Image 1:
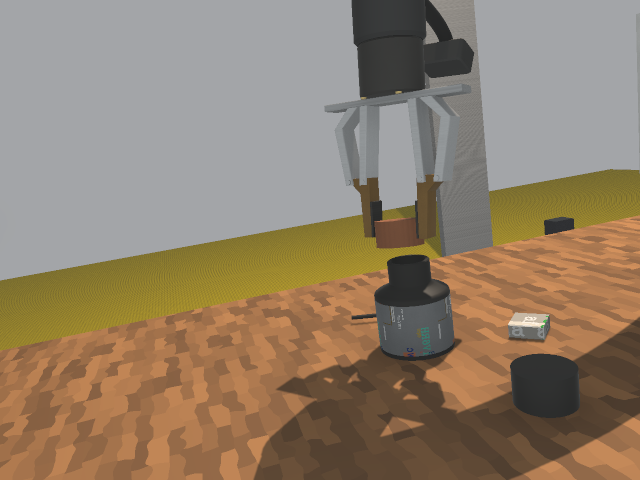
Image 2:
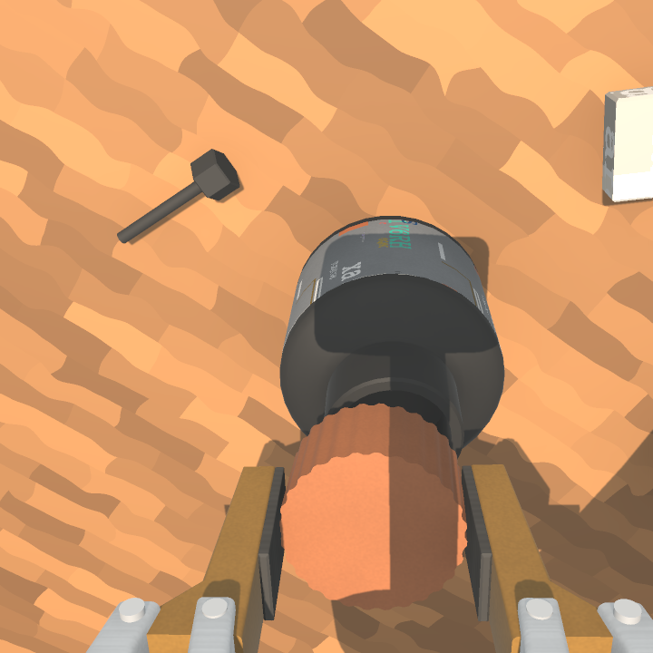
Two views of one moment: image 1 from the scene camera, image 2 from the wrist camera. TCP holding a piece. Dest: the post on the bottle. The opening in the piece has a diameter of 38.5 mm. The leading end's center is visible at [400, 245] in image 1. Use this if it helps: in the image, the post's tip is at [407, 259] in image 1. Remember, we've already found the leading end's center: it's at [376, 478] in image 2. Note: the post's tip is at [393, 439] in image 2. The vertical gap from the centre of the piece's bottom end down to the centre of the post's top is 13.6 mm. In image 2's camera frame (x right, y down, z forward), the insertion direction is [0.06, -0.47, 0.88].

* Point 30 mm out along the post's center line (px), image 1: [404, 226]
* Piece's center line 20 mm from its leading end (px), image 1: [398, 223]
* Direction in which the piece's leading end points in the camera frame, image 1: [0.10, 0.99, 0.07]
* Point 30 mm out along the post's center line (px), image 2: [395, 516]
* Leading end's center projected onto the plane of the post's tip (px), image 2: [376, 445]
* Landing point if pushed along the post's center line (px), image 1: [402, 260]
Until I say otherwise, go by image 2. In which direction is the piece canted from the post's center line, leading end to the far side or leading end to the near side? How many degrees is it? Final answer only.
Far side, 7 degrees
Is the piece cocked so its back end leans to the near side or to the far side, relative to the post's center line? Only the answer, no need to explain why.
Near side
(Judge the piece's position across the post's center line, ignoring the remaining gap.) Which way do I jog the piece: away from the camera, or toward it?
toward
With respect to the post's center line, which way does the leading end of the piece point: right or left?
Right
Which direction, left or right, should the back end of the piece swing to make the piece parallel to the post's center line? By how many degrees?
Right, 2 degrees
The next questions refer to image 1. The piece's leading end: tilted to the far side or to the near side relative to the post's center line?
Near side
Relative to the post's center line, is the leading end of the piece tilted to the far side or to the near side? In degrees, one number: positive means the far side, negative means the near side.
-7
